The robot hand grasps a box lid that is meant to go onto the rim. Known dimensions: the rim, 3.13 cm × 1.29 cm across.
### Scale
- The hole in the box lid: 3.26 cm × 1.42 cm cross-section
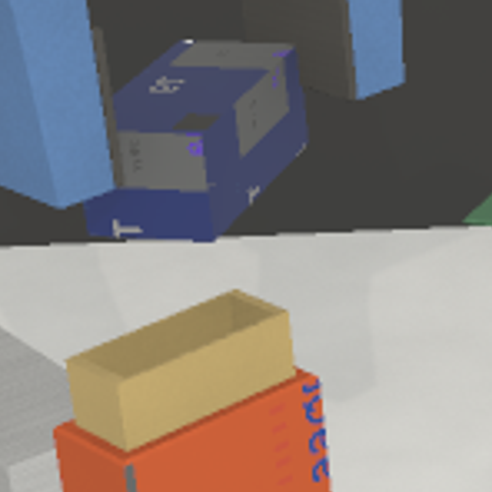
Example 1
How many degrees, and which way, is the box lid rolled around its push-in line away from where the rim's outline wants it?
30° counterclockwise.

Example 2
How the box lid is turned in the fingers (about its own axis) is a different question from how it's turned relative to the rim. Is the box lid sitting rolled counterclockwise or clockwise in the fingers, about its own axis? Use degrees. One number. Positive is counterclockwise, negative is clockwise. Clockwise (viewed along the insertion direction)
30

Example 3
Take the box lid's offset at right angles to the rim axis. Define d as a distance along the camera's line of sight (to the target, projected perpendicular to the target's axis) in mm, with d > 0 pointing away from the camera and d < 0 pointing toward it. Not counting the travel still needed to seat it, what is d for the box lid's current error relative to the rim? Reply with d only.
-2.1
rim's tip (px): [178, 334]
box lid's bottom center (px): [203, 188]
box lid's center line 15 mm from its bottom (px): [190, 89]
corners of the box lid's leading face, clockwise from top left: [88, 236], [192, 139], [308, 145], [214, 244]
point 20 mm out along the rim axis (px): [161, 209]
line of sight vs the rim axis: 65°
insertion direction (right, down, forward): [0.06, 0.90, 0.44]

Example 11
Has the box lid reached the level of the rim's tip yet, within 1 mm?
no
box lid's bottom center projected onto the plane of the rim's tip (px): [221, 335]
